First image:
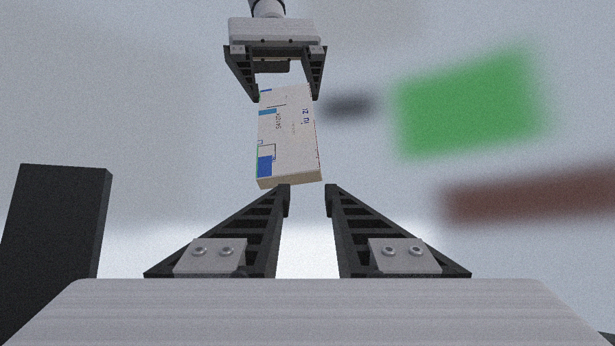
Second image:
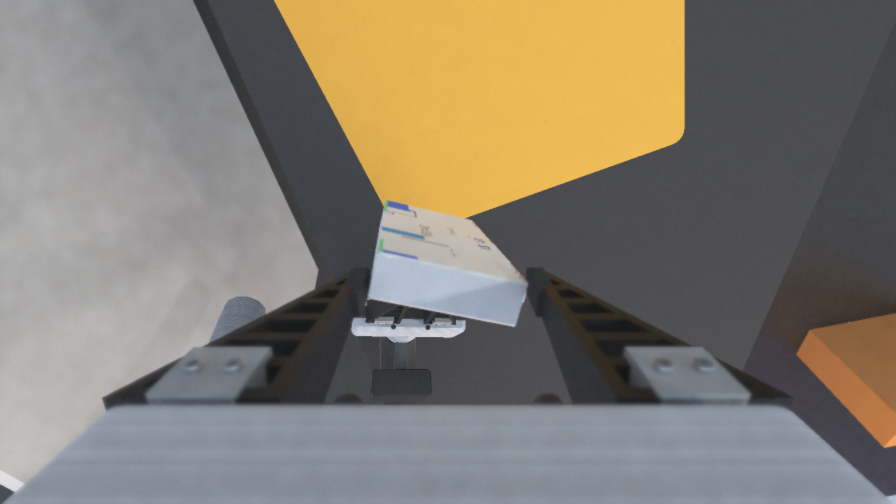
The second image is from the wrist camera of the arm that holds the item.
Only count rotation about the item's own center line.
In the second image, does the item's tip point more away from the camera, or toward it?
away
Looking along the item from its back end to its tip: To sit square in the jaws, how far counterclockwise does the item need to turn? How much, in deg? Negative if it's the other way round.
14.5
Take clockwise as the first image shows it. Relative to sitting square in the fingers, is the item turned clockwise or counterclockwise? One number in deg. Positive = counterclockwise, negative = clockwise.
14.5
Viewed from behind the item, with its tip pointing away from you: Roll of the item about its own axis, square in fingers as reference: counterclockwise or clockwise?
clockwise
